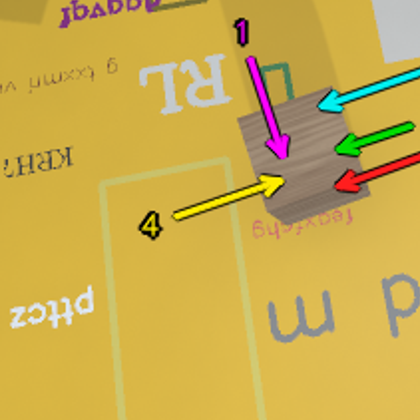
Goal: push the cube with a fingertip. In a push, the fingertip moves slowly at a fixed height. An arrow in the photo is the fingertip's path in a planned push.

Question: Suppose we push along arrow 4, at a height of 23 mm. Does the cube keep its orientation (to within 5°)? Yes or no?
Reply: No
